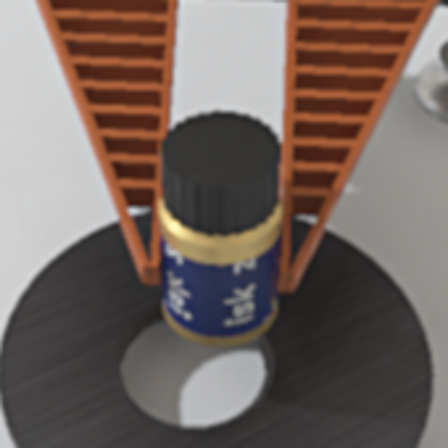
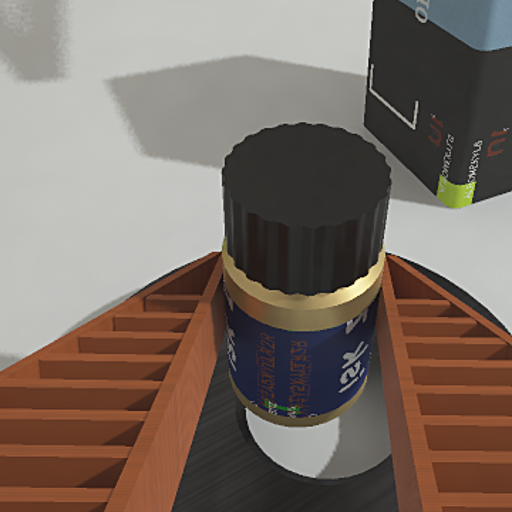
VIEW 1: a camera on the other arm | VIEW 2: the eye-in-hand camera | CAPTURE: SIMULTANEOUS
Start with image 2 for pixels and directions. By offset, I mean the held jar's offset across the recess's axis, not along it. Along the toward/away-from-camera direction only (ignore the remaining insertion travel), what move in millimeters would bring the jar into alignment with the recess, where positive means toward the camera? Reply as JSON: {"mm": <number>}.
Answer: {"mm": -4}
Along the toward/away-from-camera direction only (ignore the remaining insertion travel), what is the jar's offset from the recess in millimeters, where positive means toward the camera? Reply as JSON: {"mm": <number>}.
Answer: {"mm": 4}
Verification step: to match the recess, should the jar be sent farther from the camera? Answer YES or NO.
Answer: YES
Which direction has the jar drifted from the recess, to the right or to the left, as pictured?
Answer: It has drifted to the left.
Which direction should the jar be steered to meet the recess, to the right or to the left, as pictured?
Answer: It should be steered to the right.
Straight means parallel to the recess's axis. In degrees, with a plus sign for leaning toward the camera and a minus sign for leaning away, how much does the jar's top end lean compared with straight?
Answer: +3°
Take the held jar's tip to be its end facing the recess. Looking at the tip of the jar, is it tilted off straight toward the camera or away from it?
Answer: Away
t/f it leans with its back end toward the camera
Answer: true
